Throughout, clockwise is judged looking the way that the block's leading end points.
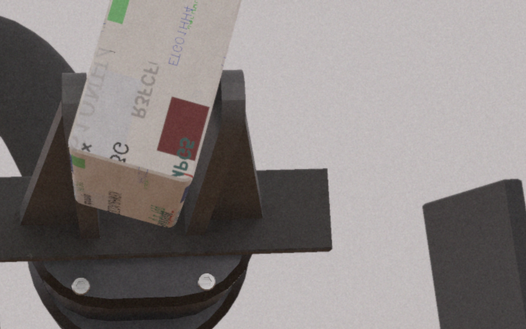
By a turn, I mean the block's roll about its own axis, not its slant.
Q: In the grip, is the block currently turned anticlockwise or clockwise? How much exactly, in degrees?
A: anticlockwise, 17 degrees
